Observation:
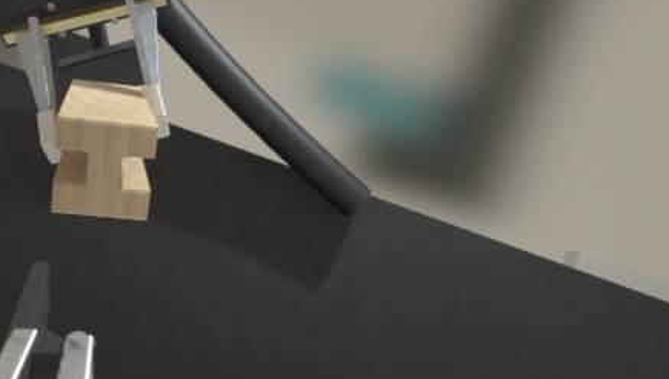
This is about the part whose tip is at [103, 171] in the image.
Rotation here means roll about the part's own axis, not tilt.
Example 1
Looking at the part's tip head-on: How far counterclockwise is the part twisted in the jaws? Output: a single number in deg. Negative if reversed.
-21

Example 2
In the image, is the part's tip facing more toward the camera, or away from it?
toward
